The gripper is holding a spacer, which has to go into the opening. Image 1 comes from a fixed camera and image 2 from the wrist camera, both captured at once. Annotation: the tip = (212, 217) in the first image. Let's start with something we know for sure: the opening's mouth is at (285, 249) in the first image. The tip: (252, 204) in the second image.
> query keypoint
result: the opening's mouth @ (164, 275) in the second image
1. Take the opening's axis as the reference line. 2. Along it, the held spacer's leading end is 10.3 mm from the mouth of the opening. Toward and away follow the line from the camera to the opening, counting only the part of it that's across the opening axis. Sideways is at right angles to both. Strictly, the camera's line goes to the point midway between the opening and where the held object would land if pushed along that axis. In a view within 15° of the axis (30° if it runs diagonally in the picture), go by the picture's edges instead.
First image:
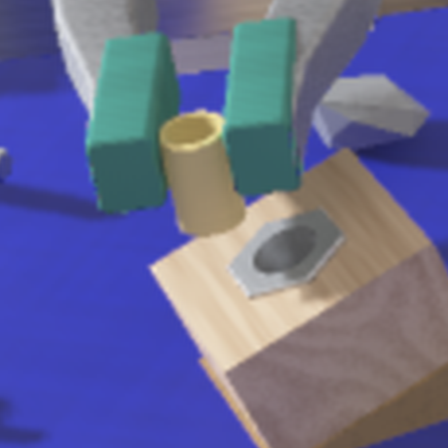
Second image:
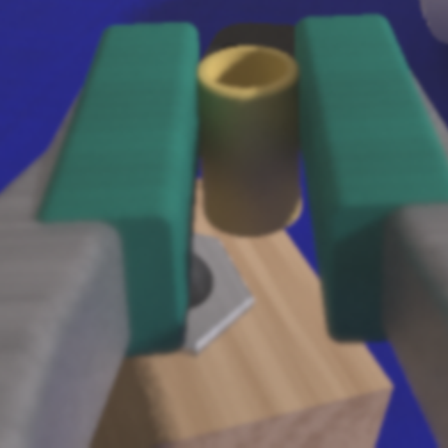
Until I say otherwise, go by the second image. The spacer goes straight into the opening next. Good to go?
No. Swing the spacer's back end 14 deg to the right and 4 deg further from the camera, pivoting on its tip. Move the spacer 7.5 mm to the left and 1.1 mm nearer to the camera. Then guide it straight in.
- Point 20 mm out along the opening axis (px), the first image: (231, 154)
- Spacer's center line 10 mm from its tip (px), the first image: (200, 164)
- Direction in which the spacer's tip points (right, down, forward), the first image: [0.09, 0.82, 0.56]
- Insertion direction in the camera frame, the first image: [0.33, 0.74, 0.59]
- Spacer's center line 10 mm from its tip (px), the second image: (249, 123)
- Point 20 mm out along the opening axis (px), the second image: (201, 113)
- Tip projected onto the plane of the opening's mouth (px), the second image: (232, 284)
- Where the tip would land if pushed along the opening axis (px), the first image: (240, 265)
